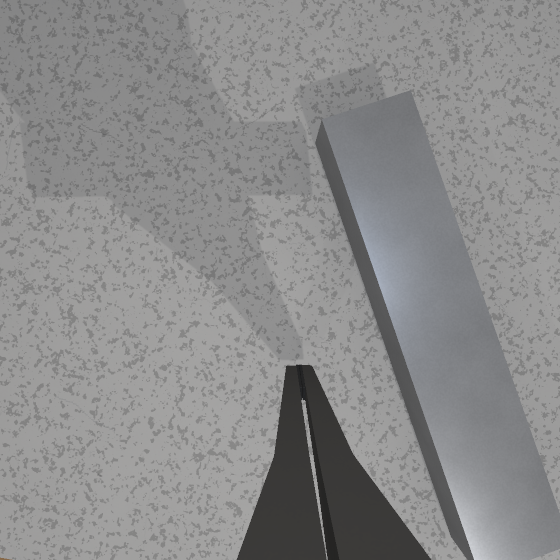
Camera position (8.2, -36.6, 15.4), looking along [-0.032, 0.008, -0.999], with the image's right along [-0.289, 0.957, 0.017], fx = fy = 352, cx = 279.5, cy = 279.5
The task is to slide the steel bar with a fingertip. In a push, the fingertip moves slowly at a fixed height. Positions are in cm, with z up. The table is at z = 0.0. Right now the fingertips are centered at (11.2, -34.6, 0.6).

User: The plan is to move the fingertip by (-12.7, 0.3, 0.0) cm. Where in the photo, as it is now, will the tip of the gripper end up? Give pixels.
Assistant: (389, 86)

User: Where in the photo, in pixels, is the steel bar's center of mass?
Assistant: (432, 326)

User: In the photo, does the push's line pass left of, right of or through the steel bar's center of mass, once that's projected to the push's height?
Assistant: Left of it

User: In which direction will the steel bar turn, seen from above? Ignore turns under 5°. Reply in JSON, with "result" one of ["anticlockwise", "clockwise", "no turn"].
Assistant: {"result": "clockwise"}

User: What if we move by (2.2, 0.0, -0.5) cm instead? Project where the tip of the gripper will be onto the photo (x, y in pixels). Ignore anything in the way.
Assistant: (283, 415)

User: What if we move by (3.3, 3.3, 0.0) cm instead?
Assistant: (351, 469)
